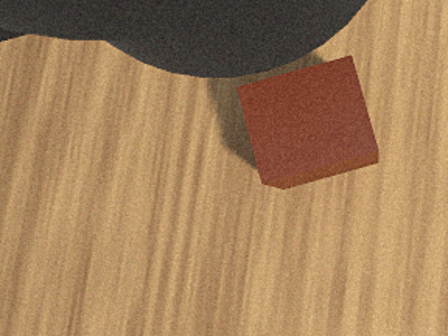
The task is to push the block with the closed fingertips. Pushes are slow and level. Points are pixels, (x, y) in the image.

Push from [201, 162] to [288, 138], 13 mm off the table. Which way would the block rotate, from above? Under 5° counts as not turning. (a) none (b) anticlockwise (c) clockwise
a

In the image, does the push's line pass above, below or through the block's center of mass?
Through it

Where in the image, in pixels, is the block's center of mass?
[314, 128]

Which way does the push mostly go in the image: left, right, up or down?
right
